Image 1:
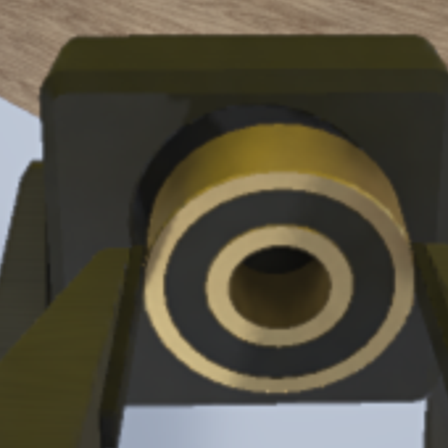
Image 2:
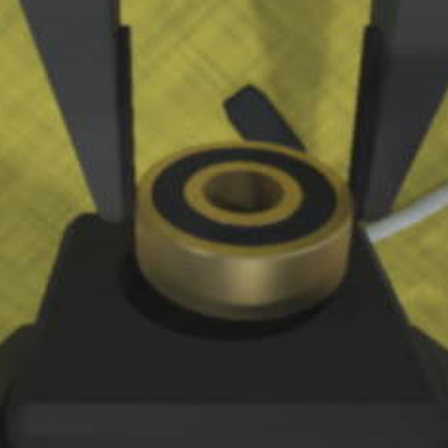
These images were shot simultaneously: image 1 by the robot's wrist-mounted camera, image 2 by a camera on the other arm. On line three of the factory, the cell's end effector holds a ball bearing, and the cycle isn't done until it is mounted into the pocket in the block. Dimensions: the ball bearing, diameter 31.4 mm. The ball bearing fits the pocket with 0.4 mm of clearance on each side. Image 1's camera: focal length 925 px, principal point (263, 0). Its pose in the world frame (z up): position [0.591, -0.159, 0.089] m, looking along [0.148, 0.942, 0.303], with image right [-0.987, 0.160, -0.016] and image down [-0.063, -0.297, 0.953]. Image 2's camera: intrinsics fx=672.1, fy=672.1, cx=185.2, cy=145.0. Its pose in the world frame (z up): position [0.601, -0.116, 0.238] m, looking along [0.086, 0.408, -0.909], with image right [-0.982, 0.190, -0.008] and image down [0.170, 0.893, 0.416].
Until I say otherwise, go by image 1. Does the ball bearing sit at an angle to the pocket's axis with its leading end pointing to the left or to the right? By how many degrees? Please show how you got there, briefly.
Leading end at (276, 235)
10 mm back along its center line: (279, 287)
If it were straight, that would be at (280, 280)
The difference has a component of 0.8 px to the left
At about 8.73 px/mm, that's 0.8 / 8.73 = 0.1 mm
Its rear end leans asin(0.1 / 10) = 1° that way, so its leading end points to the right
Final answer: Right, 1°

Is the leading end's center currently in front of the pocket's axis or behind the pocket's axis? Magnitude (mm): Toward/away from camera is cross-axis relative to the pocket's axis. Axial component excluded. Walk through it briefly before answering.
Image 1: leading end at (276, 235), pocket at (257, 223)
Image 2: leading end at (240, 247), pocket at (225, 269)
Let g be the gap along the axis, d the offset away from image 1's camera, and s the offset to the right in image 1
s ≈ 2.2 mm
In image 1 it looks 1.5 mm out along the axis: 0.5 g + 0.87 d - 0.02 s = 1.5
In image 2 it looks 3.4 mm out along the axis: 0.83 g - 0.55 d + 0.08 s = 3.4
Solving: g = 3.7 mm, d = -0.3 mm
Final answer: In front, 0.3 mm

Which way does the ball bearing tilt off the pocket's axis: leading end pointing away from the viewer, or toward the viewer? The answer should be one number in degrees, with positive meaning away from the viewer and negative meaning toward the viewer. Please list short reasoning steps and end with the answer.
Leading end at (276, 235)
10 mm back along its center line: (279, 287)
If it were straight, that would be at (280, 280)
The difference has a component of 6.9 px away from the viewer
At about 7.63 px/mm, that's 6.9 / 7.63 = 0.9 mm
Its rear end leans asin(0.9 / 10) = 5° that way, so its leading end points toward the viewer
Final answer: -5

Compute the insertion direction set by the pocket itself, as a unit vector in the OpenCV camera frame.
[-0.03, -0.28, 0.96]

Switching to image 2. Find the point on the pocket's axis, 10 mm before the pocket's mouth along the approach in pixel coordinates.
(227, 211)

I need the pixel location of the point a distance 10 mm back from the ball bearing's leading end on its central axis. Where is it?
(243, 191)

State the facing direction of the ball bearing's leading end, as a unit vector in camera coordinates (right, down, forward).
[0.00, 0.88, 0.48]

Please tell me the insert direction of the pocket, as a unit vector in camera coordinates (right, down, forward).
[0.00, 0.92, 0.39]

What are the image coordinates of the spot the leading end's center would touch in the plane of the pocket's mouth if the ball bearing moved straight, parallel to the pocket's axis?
(239, 267)

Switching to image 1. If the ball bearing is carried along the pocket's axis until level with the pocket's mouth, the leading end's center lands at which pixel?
(275, 220)
